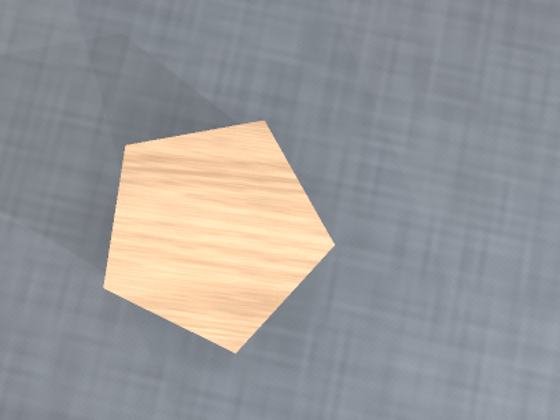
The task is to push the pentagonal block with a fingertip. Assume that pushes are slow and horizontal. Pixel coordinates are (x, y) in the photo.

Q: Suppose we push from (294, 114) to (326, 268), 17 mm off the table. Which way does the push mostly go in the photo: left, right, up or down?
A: down

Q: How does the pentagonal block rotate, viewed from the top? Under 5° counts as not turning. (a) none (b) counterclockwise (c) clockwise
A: c
